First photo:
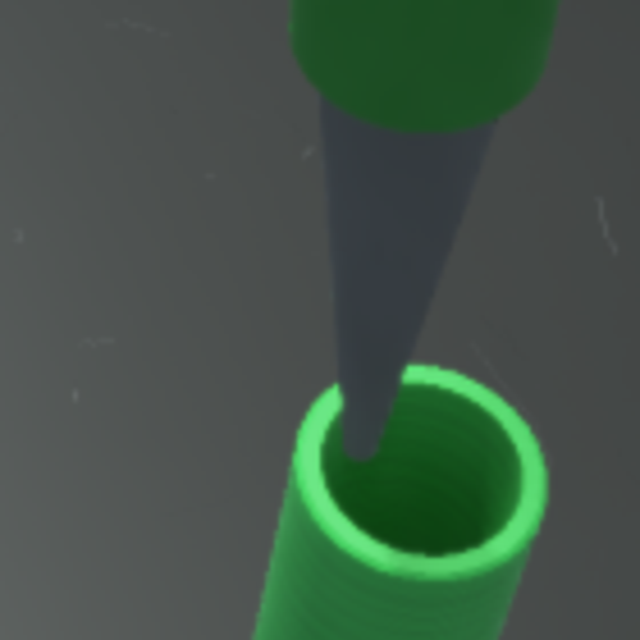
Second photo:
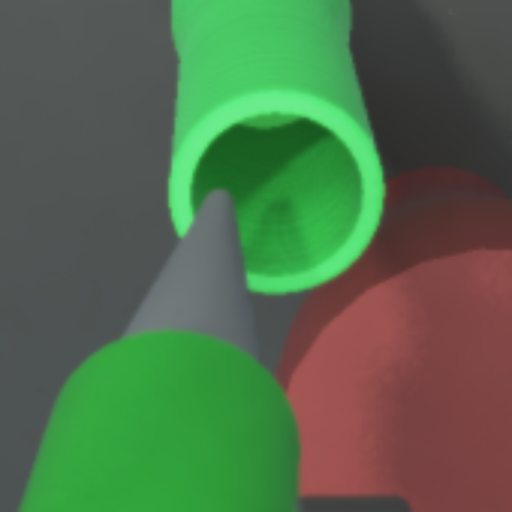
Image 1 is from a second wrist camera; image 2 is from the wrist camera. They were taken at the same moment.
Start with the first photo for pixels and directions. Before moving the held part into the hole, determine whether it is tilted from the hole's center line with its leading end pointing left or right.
right

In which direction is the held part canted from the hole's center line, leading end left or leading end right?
right
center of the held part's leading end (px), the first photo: [359, 446]
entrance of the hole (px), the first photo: [421, 467]
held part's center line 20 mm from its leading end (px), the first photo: [383, 282]
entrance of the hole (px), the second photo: [276, 195]
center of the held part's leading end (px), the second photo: [219, 203]
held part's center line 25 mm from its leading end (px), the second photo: [197, 318]
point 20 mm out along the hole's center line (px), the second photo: [284, 283]
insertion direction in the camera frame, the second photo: [0.05, -0.34, 0.94]
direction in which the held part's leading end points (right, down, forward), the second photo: [0.11, -0.33, 0.94]
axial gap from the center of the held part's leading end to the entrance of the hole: 3 mm
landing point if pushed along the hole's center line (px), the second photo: [219, 192]
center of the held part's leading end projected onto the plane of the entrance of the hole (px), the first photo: [354, 466]
